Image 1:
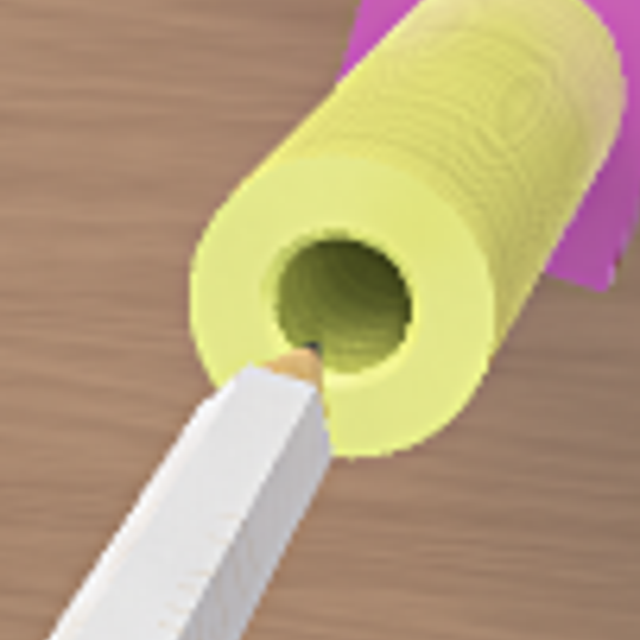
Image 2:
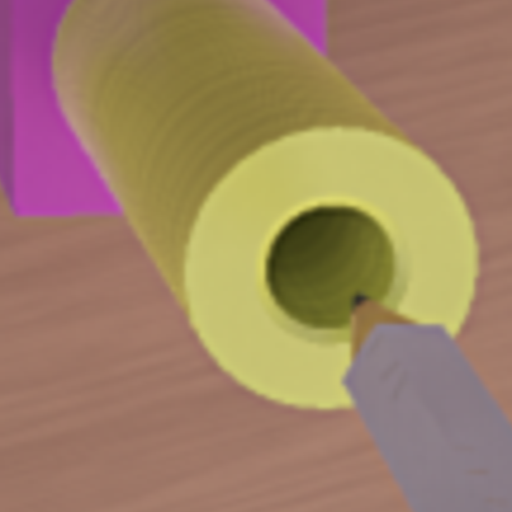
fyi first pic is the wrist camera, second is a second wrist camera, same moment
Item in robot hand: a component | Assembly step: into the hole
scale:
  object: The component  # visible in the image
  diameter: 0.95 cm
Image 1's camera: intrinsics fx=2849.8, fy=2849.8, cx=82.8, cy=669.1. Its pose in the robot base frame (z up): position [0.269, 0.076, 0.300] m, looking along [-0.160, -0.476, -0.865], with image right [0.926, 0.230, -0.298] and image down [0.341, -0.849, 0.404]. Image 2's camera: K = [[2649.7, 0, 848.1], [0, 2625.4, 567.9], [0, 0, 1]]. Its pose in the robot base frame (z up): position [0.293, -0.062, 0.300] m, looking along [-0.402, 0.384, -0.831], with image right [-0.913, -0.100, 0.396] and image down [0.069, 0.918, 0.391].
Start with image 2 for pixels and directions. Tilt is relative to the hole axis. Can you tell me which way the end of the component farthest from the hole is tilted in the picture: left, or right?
Left

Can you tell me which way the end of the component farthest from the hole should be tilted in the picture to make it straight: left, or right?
Right

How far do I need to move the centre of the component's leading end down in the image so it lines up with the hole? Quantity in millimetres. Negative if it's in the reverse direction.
0.2

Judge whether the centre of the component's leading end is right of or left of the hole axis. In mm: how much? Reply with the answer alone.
0.0 mm
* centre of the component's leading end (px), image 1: (313, 347)
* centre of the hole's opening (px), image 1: (339, 310)
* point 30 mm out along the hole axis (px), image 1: (239, 444)
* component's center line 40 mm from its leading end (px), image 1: (194, 555)
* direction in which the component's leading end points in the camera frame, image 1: [0.25, -0.41, 0.88]
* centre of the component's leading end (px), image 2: (358, 300)
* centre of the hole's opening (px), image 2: (333, 270)
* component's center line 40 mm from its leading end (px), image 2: (479, 495)
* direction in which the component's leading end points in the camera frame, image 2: [-0.35, -0.40, 0.85]
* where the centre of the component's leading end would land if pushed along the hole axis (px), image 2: (333, 268)
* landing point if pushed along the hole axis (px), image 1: (339, 313)
